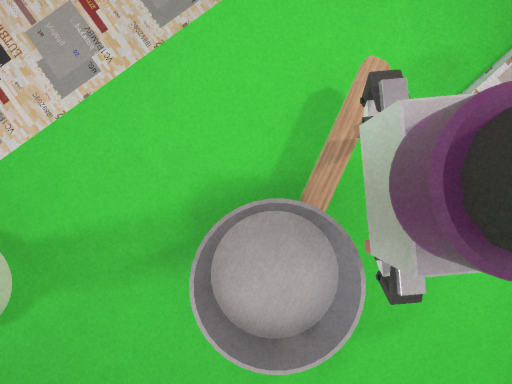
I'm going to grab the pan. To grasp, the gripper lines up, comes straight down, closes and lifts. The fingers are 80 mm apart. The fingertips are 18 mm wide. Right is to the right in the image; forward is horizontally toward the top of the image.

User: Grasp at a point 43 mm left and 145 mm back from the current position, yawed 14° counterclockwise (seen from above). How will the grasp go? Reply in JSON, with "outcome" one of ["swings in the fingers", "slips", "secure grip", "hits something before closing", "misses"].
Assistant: {"outcome": "misses"}
